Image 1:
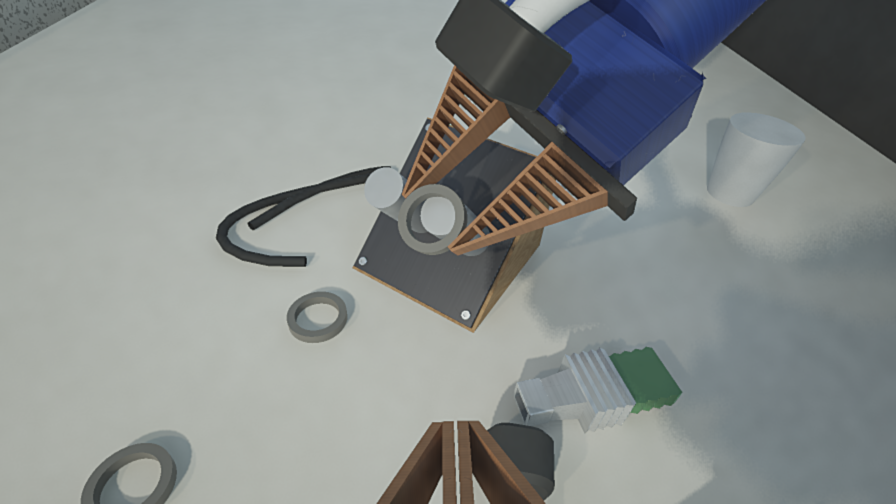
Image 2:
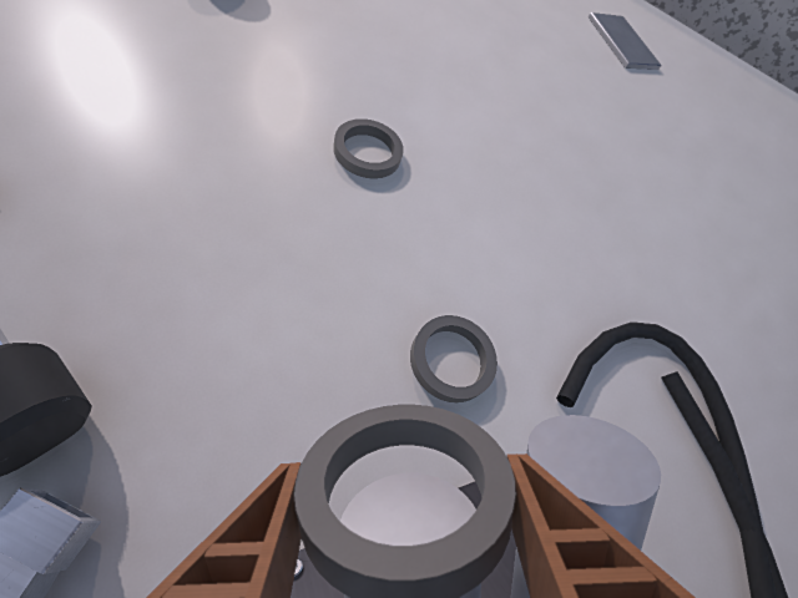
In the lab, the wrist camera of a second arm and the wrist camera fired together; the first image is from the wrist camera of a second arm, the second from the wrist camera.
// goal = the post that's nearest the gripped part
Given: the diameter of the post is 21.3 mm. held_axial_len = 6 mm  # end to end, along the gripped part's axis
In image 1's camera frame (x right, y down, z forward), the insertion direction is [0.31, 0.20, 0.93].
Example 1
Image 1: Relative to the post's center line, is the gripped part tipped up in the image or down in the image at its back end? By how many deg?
0.0°
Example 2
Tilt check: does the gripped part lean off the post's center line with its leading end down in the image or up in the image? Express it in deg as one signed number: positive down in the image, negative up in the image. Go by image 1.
0.0
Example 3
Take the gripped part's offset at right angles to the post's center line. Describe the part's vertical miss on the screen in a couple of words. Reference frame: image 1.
Too far down
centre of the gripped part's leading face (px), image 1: [434, 221]
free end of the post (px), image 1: [441, 213]
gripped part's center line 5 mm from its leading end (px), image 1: [430, 218]
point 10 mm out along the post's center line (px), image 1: [434, 207]
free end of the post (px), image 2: [410, 529]
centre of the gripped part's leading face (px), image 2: [405, 500]
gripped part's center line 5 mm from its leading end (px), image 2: [404, 476]
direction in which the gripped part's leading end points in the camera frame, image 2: [0.03, 0.92, 0.40]
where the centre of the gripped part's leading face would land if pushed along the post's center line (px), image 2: [405, 500]
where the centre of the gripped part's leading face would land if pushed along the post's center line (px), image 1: [434, 221]
